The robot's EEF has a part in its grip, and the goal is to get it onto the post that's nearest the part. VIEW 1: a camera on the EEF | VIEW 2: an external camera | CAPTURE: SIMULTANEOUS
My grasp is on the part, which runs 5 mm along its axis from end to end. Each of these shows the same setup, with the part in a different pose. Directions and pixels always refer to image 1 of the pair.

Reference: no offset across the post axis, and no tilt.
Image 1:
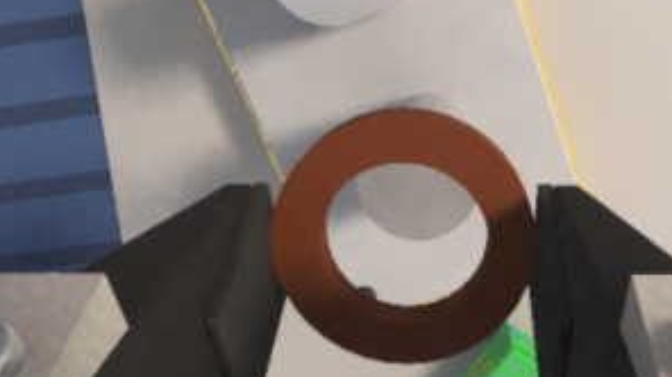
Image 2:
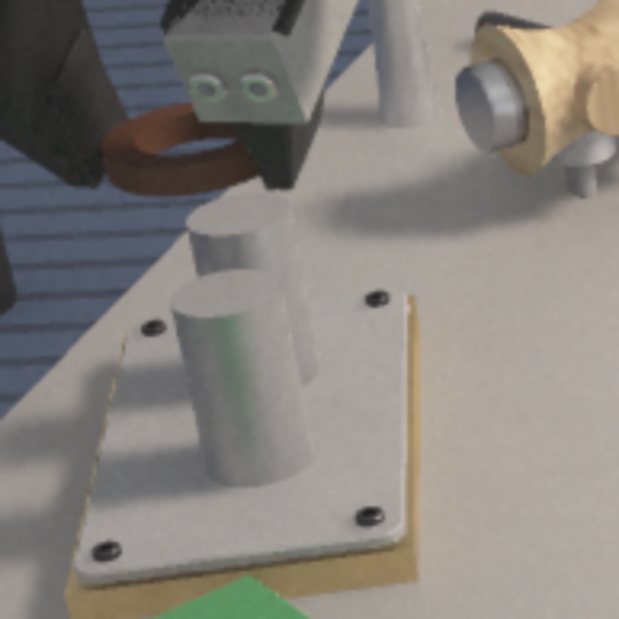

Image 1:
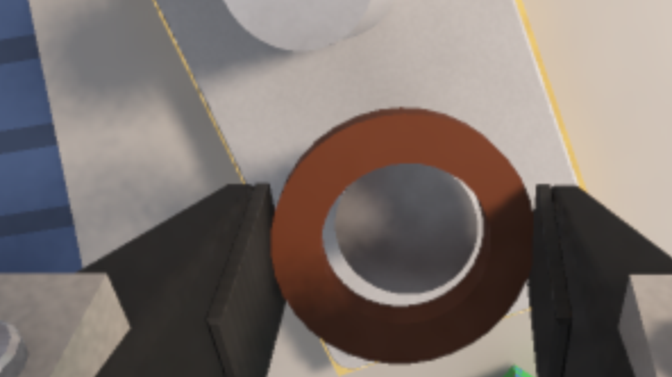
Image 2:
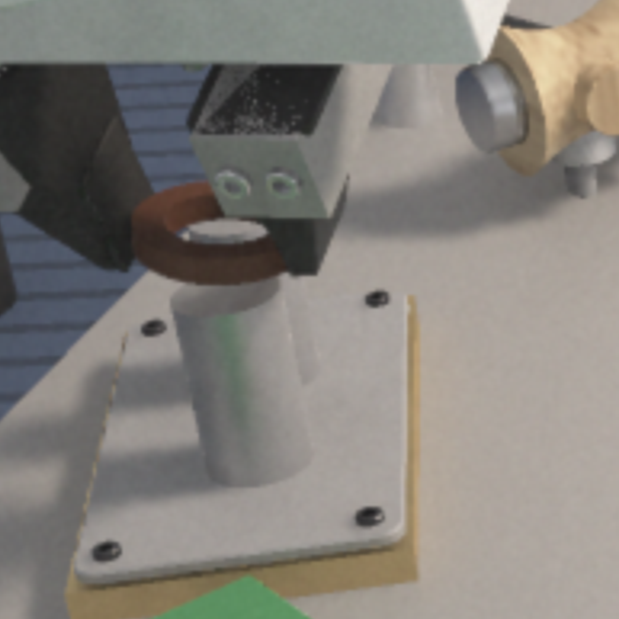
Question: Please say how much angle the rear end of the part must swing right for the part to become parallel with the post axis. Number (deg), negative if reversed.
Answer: -9
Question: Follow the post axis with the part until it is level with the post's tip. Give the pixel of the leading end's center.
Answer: (408, 213)
